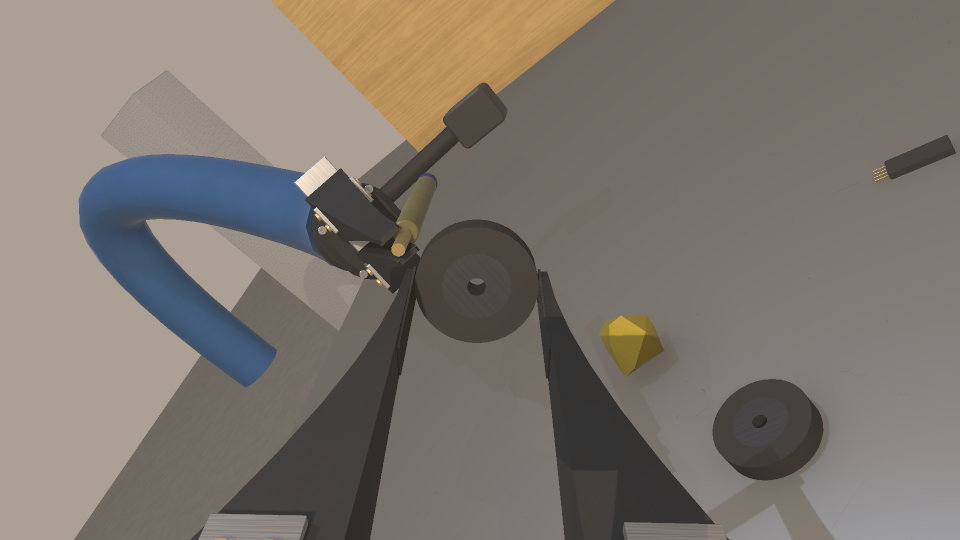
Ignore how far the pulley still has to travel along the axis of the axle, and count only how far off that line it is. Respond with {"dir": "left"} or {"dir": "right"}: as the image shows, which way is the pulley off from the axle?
{"dir": "right"}

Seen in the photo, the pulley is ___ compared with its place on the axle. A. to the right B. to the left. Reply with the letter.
A
